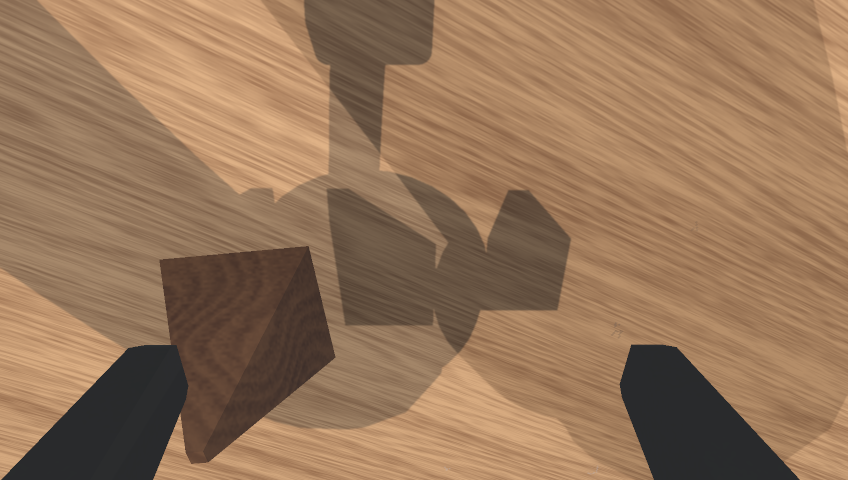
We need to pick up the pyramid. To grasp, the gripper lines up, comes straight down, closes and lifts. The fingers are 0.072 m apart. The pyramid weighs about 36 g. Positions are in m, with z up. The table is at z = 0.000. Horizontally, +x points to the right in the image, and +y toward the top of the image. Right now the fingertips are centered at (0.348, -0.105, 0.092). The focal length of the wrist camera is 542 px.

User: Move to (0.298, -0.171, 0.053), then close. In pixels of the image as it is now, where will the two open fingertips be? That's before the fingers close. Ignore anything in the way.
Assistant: (104, 441) and (359, 439)

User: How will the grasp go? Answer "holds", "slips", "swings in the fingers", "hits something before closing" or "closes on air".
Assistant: holds
